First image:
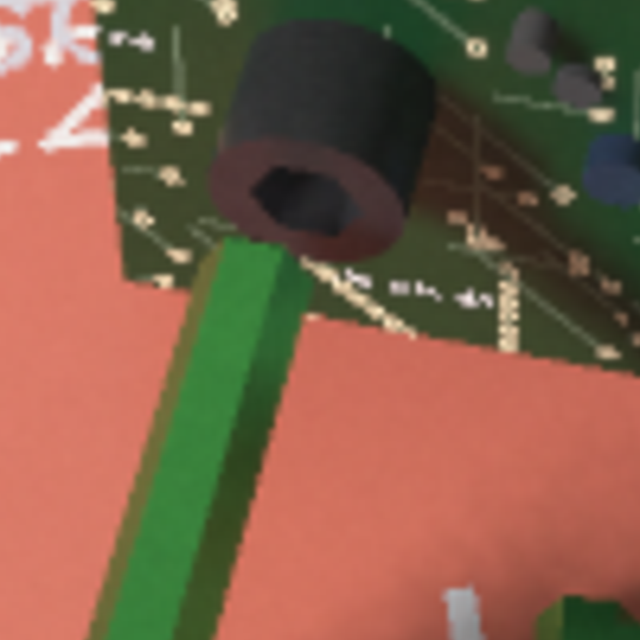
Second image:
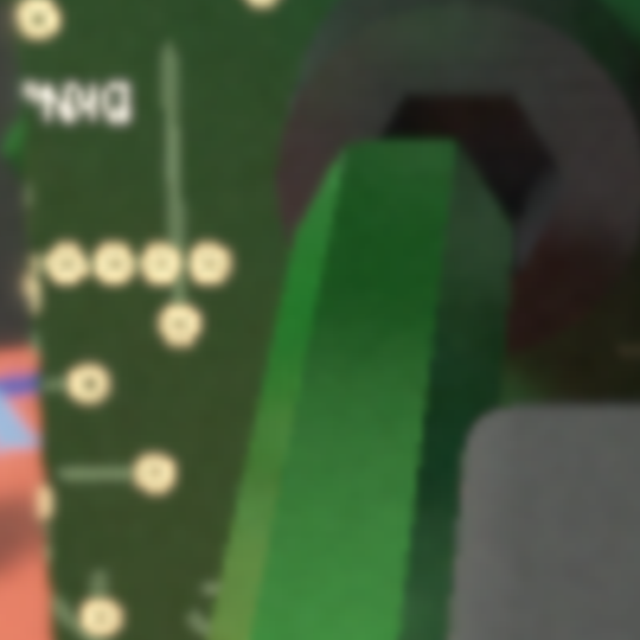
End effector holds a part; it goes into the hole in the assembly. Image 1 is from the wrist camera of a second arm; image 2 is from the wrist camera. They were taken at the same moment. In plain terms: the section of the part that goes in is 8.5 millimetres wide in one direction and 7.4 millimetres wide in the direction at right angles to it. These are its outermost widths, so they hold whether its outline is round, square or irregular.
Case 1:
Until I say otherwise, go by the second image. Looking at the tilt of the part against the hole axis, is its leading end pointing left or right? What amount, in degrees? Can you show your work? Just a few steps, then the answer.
Leading end at (405, 228)
30 mm back along its center line: (365, 500)
If it were straight, that would be at (355, 486)
The difference has a component of 12.1 px right
At about 30.24 px/mm, that's 12.1 / 30.24 = 0.4 mm
Its rear end leans asin(0.4 / 30) = 1° that way, so its leading end points left
=> left, 1°

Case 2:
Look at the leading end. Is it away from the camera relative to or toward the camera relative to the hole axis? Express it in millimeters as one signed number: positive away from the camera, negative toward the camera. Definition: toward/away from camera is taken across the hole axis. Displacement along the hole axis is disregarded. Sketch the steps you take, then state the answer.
The second image: leading end at (405, 228), hole at (460, 184)
The first image: leading end at (259, 265), hole at (305, 201)
Let g be the gap along the axis, d the offset away from the second image's camera, and s the offset to the right in the second image
s ≈ -1.9 mm
In the second image it looks 2.0 mm out along the axis: 0.28 g + 0.96 d + 0.02 s = 2.0
In the first image it looks 5.3 mm out along the axis: 0.83 g + 0.55 d - 0.01 s = 5.3
Solving: g = 6.1 mm, d = 0.3 mm
=> 0.3

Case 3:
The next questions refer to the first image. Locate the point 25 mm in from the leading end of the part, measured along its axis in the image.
(169, 573)

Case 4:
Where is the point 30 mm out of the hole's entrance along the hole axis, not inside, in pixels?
(197, 561)

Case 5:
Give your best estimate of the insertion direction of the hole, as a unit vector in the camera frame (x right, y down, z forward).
[0.20, -0.69, 0.70]

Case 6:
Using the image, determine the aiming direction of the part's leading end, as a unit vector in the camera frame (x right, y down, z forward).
[0.19, -0.70, 0.68]

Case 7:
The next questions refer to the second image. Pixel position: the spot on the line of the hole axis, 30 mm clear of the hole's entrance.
(423, 425)

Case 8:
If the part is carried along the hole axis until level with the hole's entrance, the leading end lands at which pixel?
(413, 185)

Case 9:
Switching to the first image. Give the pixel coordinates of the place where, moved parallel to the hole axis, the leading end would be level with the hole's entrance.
(280, 197)

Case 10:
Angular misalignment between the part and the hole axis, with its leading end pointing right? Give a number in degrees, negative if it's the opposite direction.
-1

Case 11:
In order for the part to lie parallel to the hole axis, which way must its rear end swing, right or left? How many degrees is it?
left, 1°
